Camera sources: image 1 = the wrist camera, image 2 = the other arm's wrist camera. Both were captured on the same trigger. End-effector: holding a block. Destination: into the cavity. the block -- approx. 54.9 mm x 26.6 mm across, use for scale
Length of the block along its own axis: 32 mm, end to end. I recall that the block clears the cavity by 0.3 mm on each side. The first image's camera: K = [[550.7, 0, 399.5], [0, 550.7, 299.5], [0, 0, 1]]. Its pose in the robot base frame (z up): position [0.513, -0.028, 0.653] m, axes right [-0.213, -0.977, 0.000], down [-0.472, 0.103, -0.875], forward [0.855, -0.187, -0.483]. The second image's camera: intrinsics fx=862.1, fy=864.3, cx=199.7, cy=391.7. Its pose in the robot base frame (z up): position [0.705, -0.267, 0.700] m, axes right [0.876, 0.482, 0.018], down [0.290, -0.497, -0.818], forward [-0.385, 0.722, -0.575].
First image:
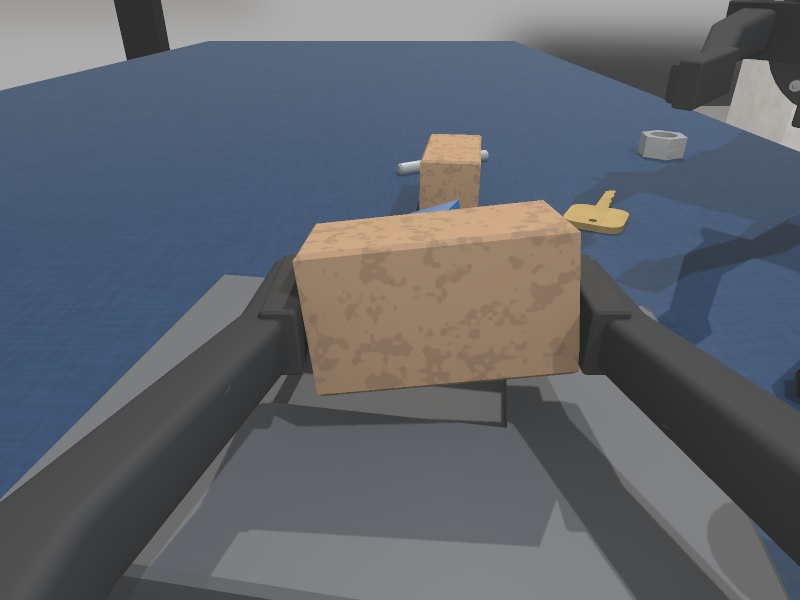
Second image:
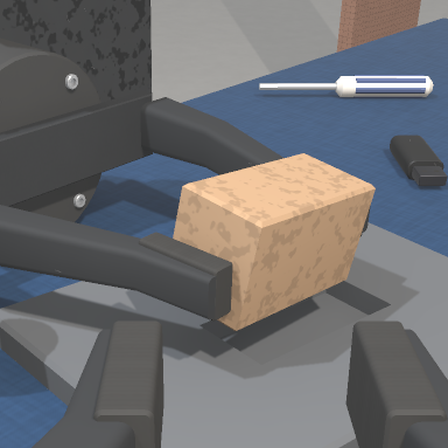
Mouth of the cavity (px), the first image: (395, 379)
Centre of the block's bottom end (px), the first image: (443, 357)
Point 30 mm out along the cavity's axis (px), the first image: (395, 273)
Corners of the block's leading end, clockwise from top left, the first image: (336, 344), (544, 325), (572, 373), (323, 396)
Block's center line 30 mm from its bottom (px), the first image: (432, 232)
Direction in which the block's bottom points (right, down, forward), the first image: [0.11, 0.92, 0.37]
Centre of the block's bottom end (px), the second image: (259, 285)
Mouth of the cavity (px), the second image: (297, 314)
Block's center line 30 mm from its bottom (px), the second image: (283, 190)
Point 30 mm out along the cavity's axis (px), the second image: (306, 223)
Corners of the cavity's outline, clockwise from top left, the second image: (199, 325), (328, 272), (391, 304), (261, 364)
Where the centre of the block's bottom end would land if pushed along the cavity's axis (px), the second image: (256, 320)
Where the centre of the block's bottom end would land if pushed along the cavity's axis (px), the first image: (441, 397)
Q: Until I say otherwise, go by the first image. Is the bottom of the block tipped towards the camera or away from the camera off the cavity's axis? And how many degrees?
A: Towards, 7°
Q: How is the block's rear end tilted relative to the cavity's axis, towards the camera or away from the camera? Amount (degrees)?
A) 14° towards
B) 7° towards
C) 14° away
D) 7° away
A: D
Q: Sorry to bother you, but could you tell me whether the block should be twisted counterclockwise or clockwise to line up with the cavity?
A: Clockwise
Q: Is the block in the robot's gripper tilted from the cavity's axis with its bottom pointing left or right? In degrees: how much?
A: Right, 6°
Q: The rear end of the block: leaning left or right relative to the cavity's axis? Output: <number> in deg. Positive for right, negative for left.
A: -6
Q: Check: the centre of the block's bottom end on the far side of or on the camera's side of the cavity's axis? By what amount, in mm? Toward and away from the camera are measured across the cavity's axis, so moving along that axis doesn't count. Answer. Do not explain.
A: Camera's side, 6.7 mm
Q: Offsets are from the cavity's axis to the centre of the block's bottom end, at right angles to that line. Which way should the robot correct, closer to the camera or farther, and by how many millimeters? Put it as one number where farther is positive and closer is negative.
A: +6.7 mm
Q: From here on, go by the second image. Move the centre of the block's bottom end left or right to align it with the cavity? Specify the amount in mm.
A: Right, 12.2 mm
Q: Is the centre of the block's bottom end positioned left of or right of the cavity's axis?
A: Left
